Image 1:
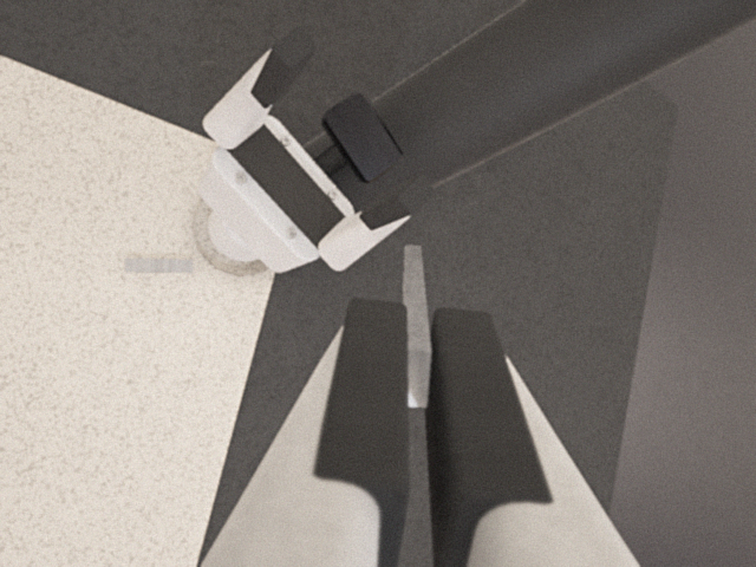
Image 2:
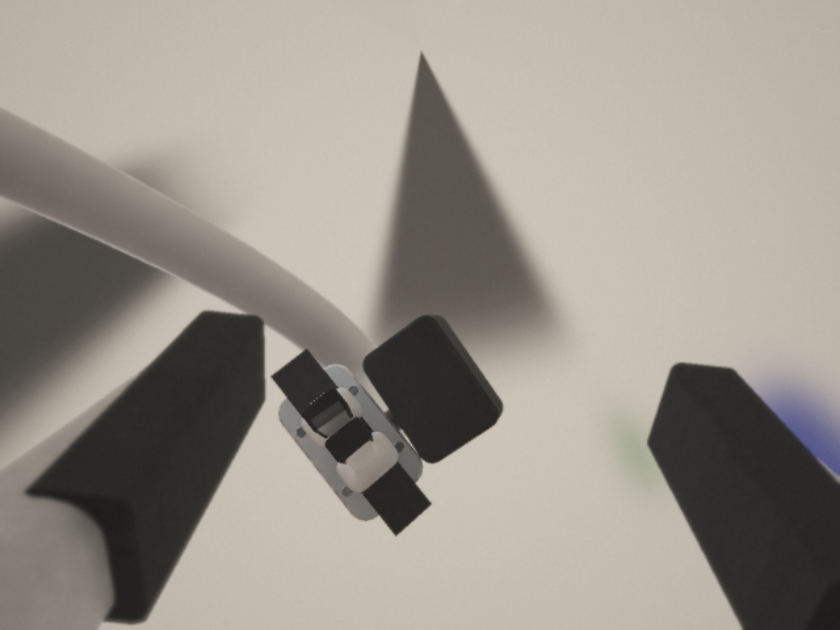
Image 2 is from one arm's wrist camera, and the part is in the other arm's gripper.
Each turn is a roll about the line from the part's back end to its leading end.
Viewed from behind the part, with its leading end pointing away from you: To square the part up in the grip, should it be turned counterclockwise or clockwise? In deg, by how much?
4 degrees clockwise
